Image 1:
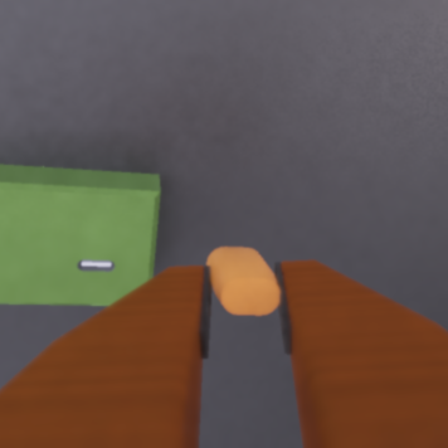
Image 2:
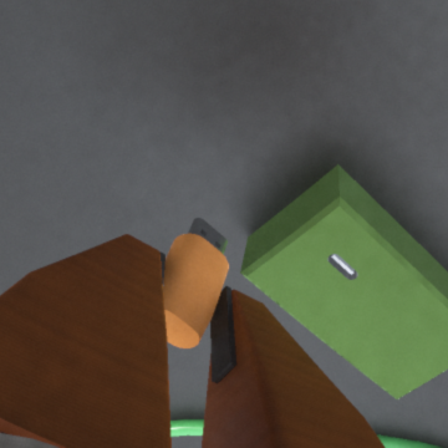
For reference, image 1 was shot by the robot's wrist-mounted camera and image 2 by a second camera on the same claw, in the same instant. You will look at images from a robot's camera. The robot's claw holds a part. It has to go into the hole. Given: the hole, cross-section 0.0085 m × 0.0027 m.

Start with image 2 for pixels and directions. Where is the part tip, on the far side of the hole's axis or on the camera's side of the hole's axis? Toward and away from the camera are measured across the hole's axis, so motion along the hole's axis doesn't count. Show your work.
Image 2: leading end at (210, 231), hole at (342, 267)
Image 1: leading end at (229, 254), hole at (96, 265)
Let g be the gap along the axis, d the offset away from image 2's camera, and s the offset to the right in image 2
s ≈ -27.8 mm
In image 2 it looks -7.8 mm out along the axis: 0.59 g + 0.8 d + 0.14 s = -7.8
In image 1 it looks -6.8 mm out along the axis: 0.43 g - 0.6 d + 0.67 s = -6.8
Solving: g = 10.2 mm, d = -12.4 mm
Answer: camera's side

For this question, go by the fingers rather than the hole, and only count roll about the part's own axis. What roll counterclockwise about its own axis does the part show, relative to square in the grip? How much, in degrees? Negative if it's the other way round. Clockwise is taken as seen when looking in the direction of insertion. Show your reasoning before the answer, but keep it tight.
Across its leading end, its midline runs from (195, 218) to (226, 244)
Square in the fingers, that would run from (193, 219) to (227, 242)
So it's rolled about 7° clockwise
Answer: -7

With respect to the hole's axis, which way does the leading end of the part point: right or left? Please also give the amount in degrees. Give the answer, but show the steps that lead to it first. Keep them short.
Leading end at (210, 231)
20 mm back along its center line: (181, 303)
If it were straight, that would be at (190, 294)
The difference has a component of 9.1 px left
At about 5.9 px/mm, that's 9.1 / 5.9 = 1.5 mm
Its rear end leans asin(1.5 / 20) = 4° that way, so its leading end points right
Answer: right, 4°

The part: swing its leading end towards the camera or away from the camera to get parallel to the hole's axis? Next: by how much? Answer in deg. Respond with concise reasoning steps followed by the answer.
Leading end at (210, 231)
20 mm back along its center line: (181, 303)
If it were straight, that would be at (190, 294)
The difference has a component of 11.1 px away from the camera
At about 4.48 px/mm, that's 11.1 / 4.48 = 2.5 mm
Its rear end leans asin(2.5 / 20) = 7° that way, so its leading end points towards the camera
Answer: away, 7°
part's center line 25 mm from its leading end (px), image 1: (250, 294)
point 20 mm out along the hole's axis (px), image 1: (86, 310)
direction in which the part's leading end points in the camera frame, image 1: [-0.17, -0.07, 0.98]
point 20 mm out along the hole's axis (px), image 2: (344, 327)
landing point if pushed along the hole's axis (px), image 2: (219, 204)
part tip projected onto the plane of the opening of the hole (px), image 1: (223, 236)
